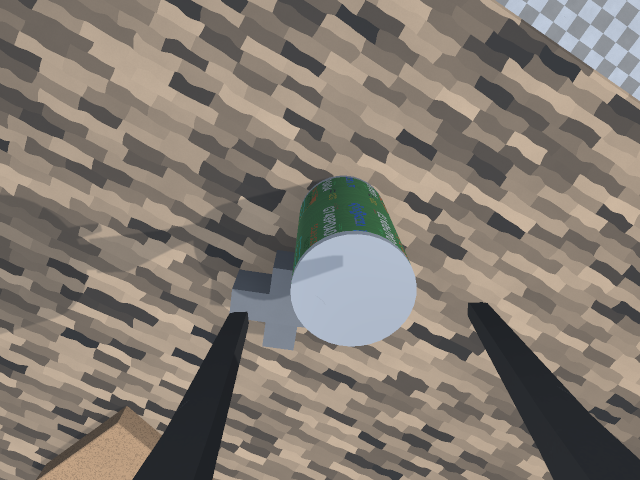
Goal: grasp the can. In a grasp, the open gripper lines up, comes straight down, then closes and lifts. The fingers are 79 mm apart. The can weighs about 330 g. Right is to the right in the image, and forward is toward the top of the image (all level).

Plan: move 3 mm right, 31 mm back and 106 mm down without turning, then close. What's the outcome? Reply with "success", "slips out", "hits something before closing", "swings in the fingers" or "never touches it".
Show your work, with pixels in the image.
Open fingertips: (281, 270) and (414, 264)
Their height above the table: 86 mm
Way in: clear.
The fingers overlap it by 36 mm from their tips.
Width at the pads: 65 mm
Once gripped, the pads press on it head-on.
Weight: about 330 g
Center of mass: (346, 248), 2 mm horizontally from the middle of where it's gripped
The pads can hold that.
Answer: success

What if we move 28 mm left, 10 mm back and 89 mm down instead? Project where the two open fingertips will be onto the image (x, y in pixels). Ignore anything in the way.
(221, 247) and (366, 241)

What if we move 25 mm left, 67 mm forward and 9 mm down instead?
(164, 124) and (406, 113)

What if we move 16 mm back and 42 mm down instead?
(263, 300) and (436, 293)

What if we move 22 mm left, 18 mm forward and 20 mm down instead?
(195, 250) and (399, 241)

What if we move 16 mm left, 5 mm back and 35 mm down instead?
(224, 284) and (406, 276)

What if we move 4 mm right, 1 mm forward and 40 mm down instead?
(269, 268) and (449, 260)

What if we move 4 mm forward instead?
(247, 308) and (468, 299)

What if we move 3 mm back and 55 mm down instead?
(265, 262) and (432, 255)
